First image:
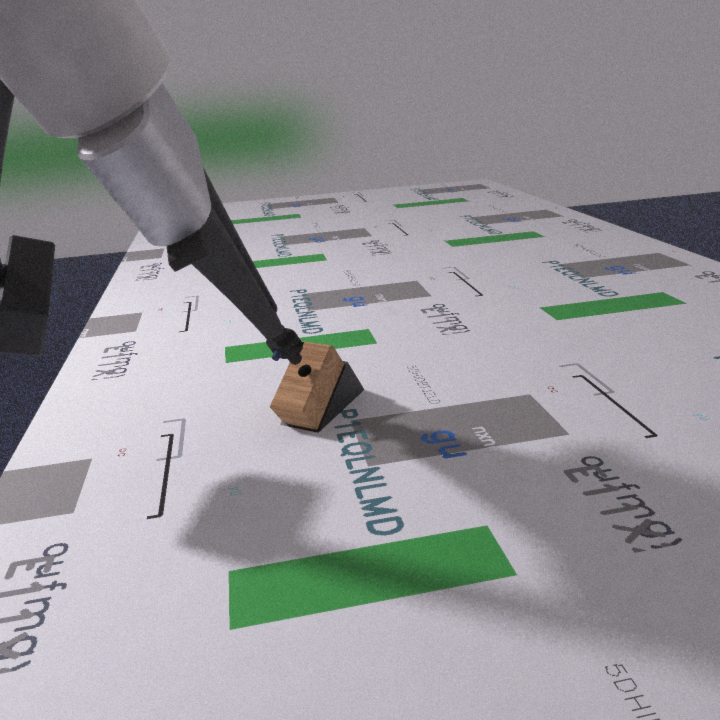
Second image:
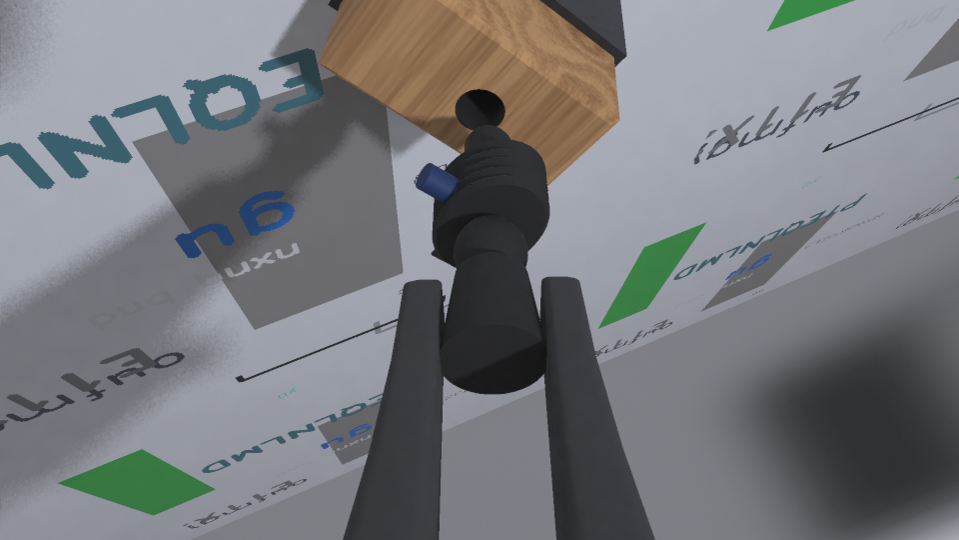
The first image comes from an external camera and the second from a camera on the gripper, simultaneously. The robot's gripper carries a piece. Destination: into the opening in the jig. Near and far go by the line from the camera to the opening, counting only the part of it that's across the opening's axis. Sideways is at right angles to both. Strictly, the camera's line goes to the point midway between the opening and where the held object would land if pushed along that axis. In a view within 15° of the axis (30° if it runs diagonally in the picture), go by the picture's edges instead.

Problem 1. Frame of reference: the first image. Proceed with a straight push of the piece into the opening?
No. Tilt the piece's back end 4.2° toward the viewer, pivoting on its tip. Move the piece 0.0024 m toward the viewer. Then guide it straight in.
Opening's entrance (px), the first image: (304,370)
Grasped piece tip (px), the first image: (296,360)
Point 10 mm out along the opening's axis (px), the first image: (299,363)
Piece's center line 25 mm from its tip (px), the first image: (281,338)
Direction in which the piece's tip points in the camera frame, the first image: [0.34, 0.58, 0.74]
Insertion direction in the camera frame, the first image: [0.31, 0.53, 0.79]
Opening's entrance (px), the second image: (480,110)
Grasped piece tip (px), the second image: (488,141)
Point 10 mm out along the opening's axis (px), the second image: (476,140)
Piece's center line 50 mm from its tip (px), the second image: (492,340)
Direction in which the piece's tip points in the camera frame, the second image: [-0.01, -0.71, 0.70]
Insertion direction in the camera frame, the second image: [0.07, -0.72, 0.69]
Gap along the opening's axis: 0.0111 m
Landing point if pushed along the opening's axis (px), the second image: (491,107)
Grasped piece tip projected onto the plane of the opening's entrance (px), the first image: (302,368)
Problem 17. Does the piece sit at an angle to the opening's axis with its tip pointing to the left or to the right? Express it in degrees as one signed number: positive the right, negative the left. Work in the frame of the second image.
-4.0
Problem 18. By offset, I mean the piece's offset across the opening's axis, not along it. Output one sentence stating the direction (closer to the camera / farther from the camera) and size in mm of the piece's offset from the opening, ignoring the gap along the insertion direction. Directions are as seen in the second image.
The piece is 1.1 mm closer to the camera.
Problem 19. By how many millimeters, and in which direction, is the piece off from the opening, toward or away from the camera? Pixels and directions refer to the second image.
1.1 mm toward the camera
